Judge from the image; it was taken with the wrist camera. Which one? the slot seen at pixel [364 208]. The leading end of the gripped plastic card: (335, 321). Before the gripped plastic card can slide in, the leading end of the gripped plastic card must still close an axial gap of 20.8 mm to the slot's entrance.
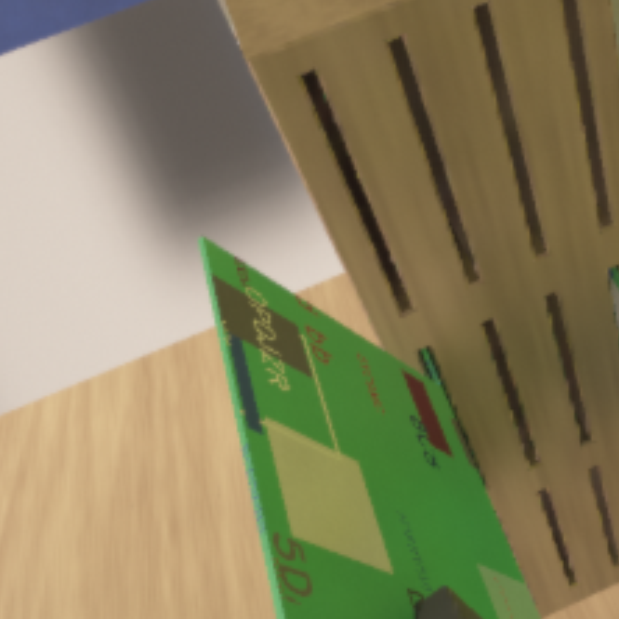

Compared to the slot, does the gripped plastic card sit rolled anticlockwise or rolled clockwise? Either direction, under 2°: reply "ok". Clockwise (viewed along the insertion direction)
Anticlockwise
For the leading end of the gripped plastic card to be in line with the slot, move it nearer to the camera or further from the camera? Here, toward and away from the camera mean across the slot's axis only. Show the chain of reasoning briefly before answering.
Leading end at (335, 321), slot at (364, 208)
Gap along the axis ≈ 20.8 mm
Pushed straight in, it lands at (306, 238)
Its miss has a component of 8.6 px further from the camera
Scale that way ≈ 4.57 px/mm
Offset = 8.6 / 4.57 = 1.9 mm
Answer: Nearer
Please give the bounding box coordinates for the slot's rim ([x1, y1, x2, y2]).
[301, 72, 413, 314]
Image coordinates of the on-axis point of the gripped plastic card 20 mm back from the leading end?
(368, 418)
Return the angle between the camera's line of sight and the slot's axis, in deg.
40
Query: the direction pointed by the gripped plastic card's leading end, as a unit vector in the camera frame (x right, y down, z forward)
[-0.34, -0.63, 0.70]
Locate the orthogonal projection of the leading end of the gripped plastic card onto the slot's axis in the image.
(398, 288)
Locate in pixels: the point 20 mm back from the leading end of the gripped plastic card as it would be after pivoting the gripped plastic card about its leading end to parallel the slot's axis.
(368, 419)
